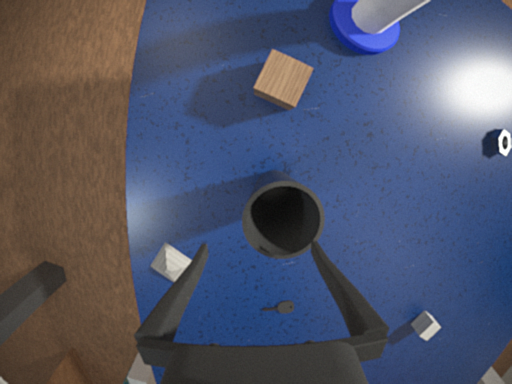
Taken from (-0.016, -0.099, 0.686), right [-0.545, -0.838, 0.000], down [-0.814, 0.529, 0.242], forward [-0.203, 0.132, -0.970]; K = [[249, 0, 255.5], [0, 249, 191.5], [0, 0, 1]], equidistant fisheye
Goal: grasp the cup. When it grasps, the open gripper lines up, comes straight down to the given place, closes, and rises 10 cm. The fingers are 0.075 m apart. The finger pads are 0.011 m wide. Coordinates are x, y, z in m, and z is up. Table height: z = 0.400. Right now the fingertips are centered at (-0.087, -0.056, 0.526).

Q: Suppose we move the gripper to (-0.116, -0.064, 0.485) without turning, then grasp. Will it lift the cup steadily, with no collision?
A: No

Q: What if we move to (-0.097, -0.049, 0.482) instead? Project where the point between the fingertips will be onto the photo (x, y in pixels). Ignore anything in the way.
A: (257, 239)

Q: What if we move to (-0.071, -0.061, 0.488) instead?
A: (253, 211)

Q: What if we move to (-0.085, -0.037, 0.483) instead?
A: (239, 235)

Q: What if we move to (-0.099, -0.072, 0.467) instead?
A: (280, 222)
